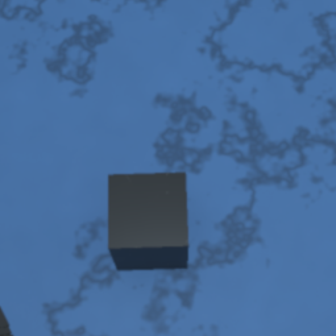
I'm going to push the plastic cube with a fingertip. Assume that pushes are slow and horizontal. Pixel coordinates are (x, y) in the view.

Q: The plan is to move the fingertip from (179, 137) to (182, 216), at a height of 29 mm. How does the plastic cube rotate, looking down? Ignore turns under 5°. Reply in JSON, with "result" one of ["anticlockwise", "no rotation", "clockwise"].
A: {"result": "clockwise"}
